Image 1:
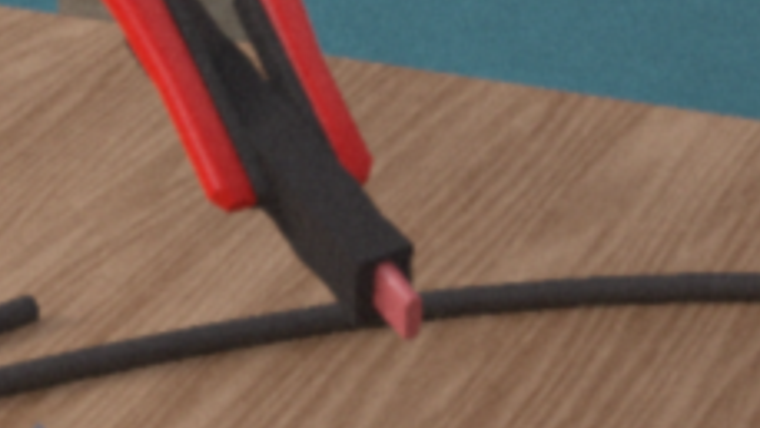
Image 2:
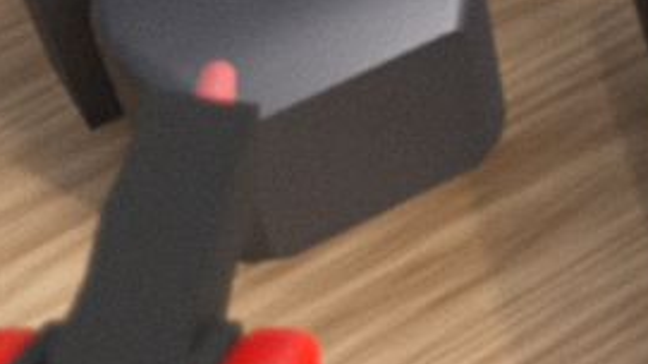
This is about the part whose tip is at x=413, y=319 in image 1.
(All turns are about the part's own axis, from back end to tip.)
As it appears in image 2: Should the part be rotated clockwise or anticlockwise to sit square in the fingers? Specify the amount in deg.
10 deg anticlockwise
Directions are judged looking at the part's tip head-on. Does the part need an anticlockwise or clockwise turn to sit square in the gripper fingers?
Clockwise
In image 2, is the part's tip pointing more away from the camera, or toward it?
Away
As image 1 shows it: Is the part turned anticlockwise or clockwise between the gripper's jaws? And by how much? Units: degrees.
10 deg anticlockwise
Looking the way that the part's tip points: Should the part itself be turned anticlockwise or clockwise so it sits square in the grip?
Anticlockwise
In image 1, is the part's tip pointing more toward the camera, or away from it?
Toward
